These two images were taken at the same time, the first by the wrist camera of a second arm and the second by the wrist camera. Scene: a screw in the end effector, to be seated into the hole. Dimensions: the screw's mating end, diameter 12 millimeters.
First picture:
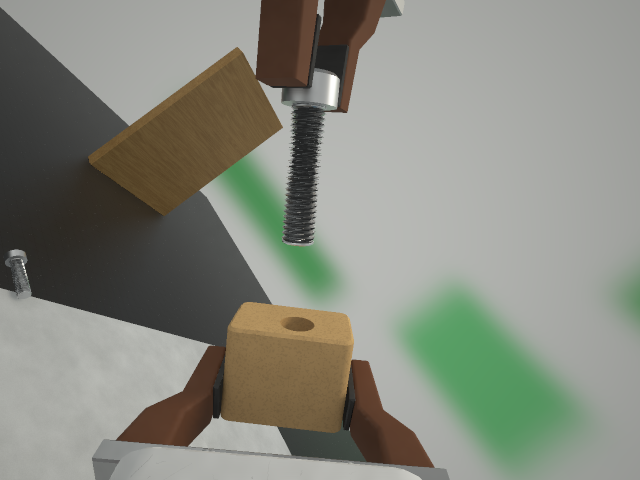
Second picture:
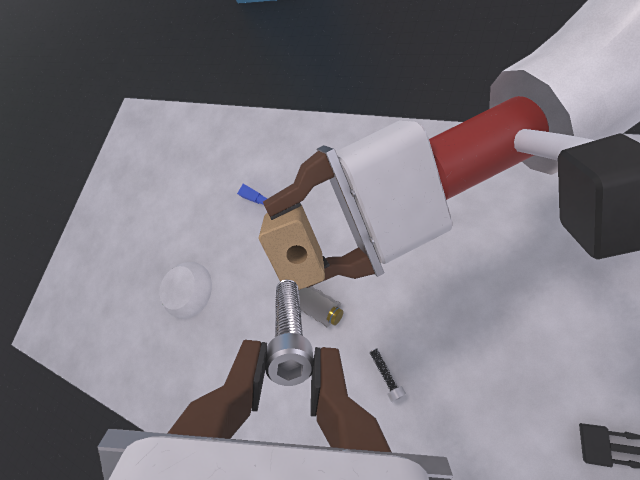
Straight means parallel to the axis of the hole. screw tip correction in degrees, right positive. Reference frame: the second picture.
3

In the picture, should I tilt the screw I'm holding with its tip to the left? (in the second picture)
No

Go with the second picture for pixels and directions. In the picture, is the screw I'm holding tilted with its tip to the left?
Yes

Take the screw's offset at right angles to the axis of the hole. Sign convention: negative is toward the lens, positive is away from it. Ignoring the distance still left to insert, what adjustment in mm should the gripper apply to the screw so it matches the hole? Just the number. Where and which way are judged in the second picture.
-6

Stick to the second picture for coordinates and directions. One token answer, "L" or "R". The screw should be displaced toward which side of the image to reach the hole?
R

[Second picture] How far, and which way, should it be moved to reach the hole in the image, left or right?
4 mm right

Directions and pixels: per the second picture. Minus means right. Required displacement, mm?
-4 mm
